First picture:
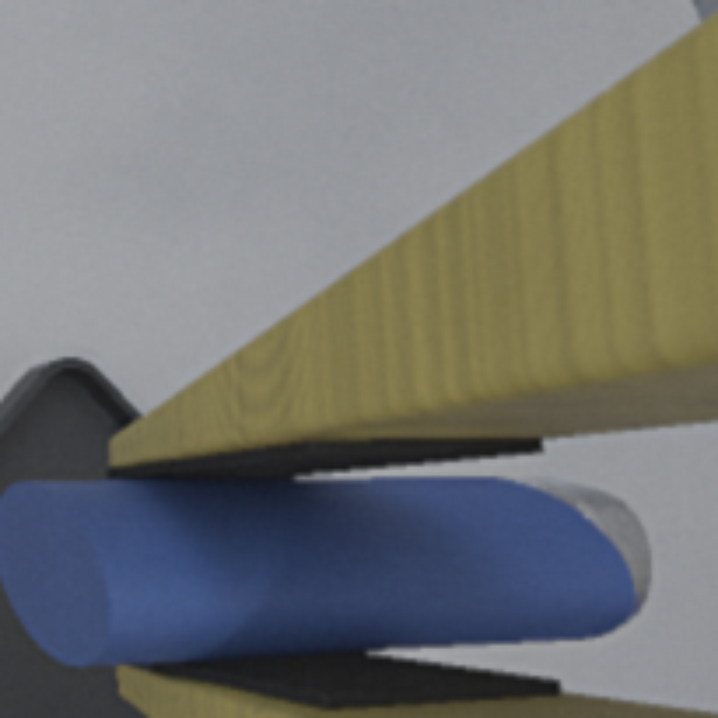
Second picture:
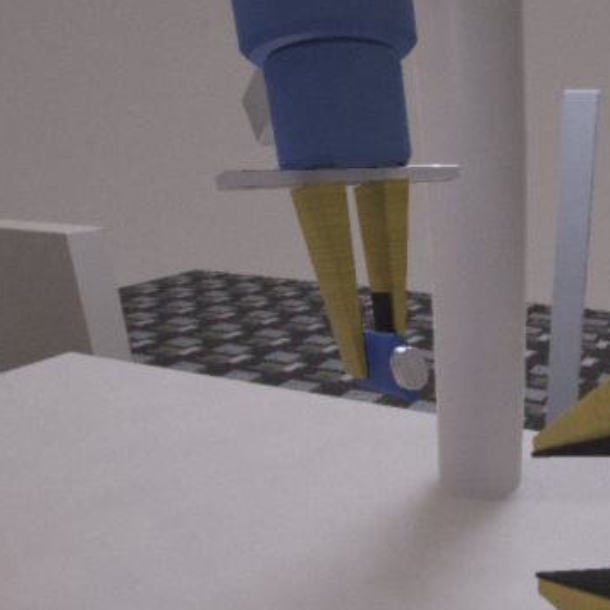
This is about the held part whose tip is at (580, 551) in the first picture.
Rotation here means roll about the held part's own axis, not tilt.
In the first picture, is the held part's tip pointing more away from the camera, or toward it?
Away
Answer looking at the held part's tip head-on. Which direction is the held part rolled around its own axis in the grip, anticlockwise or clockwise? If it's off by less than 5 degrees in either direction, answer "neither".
Anticlockwise
